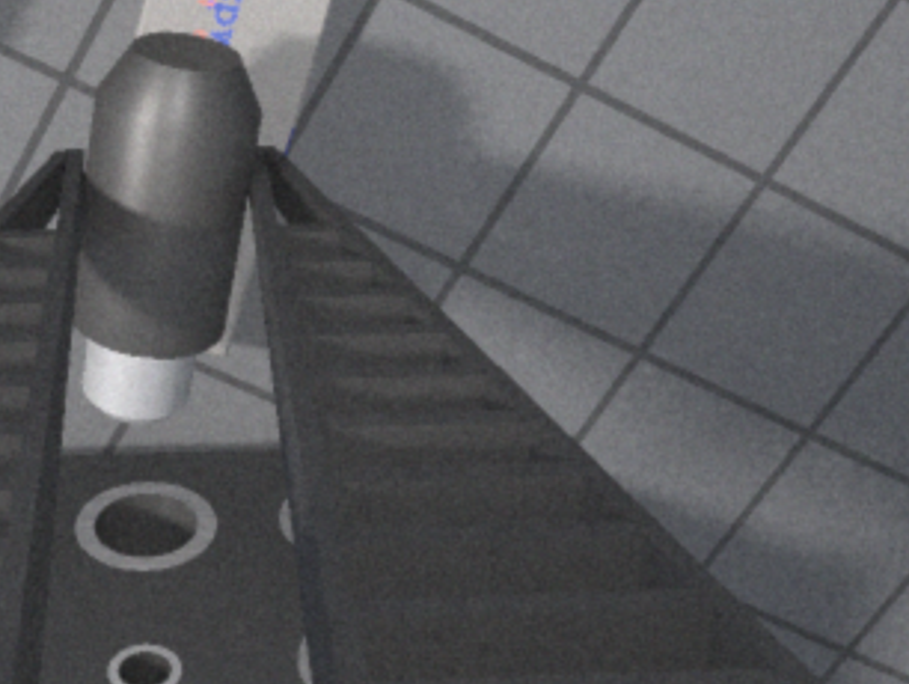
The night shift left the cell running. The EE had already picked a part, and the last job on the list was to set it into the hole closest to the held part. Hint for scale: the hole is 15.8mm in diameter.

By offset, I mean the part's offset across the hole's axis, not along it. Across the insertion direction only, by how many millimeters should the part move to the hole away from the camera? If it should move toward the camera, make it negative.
+5 mm
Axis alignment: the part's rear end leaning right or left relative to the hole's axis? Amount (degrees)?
Right, 9 deg
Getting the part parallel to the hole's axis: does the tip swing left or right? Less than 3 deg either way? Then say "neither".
Right
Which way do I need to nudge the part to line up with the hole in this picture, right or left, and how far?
Right, 1 mm
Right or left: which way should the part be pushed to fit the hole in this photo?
It should be pushed to the right.
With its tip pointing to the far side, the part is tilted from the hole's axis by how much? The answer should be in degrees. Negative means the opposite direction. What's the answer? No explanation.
1
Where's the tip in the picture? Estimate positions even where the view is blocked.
[134, 402]
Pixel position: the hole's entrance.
[146, 524]
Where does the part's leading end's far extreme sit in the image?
[133, 381]
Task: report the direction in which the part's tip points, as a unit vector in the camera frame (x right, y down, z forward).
[-0.15, 0.91, 0.38]
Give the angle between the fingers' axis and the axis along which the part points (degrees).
89 deg
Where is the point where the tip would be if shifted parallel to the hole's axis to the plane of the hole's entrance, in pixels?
[138, 547]
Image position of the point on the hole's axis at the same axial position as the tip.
[142, 381]
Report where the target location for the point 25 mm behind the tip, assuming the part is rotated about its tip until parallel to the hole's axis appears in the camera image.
[129, 243]
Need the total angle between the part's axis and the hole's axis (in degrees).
9 deg
